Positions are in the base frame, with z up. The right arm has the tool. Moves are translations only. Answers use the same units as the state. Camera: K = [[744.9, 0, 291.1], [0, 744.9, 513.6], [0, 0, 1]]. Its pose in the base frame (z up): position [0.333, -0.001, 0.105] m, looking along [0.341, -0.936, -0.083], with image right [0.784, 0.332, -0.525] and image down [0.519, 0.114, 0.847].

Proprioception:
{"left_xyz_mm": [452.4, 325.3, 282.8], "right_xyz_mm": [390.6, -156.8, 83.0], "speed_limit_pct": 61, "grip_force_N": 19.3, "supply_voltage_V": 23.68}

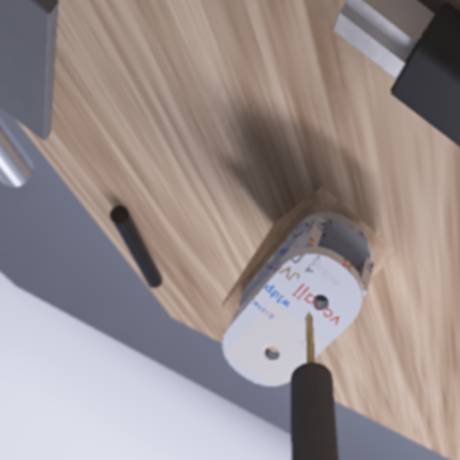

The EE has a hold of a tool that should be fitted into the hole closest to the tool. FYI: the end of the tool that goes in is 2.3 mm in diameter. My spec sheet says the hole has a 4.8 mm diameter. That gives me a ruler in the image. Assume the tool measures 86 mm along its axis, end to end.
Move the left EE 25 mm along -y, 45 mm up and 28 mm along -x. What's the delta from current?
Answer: [-28.0, -25.0, 45.0]
